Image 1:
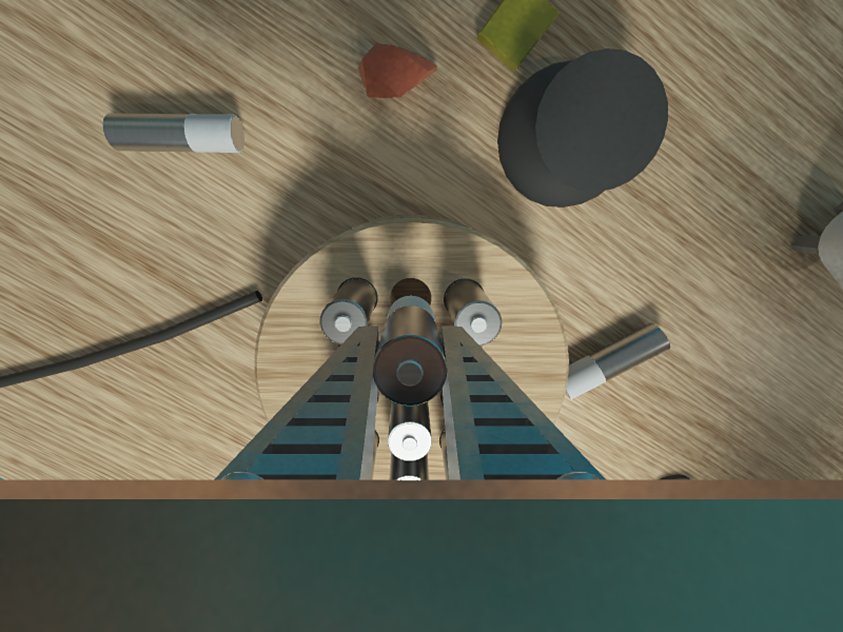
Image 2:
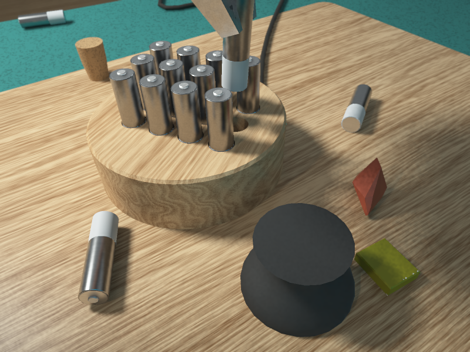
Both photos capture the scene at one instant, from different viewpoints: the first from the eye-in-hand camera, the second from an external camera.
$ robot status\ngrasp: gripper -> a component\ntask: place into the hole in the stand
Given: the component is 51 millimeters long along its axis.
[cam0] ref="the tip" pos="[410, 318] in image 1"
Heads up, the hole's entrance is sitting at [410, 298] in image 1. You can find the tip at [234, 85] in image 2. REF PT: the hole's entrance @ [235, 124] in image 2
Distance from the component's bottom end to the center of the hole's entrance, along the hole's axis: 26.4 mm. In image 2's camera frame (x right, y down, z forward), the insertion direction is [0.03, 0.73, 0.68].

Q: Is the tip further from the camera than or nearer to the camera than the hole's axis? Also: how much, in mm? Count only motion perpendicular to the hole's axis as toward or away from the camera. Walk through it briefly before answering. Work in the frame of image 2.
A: Image 2: tip at [234, 85], hole at [235, 124]
Image 1: tip at [410, 318], hole at [410, 298]
Let g be the gap along the axis, d the offset away from image 2's camera, and s the offset to the right in image 2
s ≈ 0.0 mm
In image 2 it looks 21.6 mm out along the axis: 0.82 g + 0.58 d = 21.6
In image 1 it looks 0.0 mm across the axis (right is positive): -0.91 d - 0.4 s = 0.0
Solving: g = 26.3 mm, d = 0.0 mm
=> 0.0 mm
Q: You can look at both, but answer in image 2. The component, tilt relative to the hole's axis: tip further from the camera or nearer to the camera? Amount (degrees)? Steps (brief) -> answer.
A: If it were straight, the component would be seen about 60° from end-on
It's seen about 59° from end-on
Its tail end leans 60 - 59 = 1° nearer to the camera, so its tip points further from the camera
=> further, 1°
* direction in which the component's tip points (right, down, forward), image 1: [0.01, -0.19, 0.98]
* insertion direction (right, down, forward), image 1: [0.00, -0.26, 0.97]
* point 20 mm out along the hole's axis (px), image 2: [234, 95]
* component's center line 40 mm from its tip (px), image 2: [238, 12]
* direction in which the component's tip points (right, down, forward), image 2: [-0.05, 0.71, 0.70]
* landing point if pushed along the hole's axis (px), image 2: [235, 124]
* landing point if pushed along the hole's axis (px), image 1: [410, 298]
